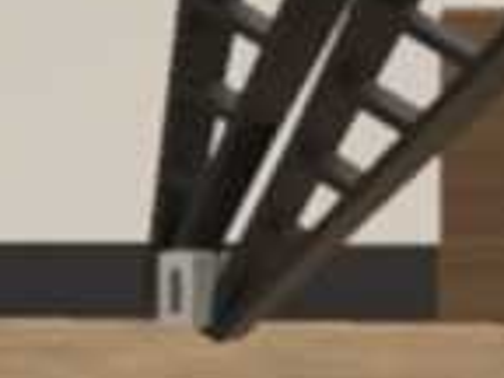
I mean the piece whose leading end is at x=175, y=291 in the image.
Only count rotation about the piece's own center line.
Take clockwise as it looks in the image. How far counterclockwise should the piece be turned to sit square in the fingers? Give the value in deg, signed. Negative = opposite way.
-27.9
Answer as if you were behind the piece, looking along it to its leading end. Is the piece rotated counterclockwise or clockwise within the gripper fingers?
clockwise
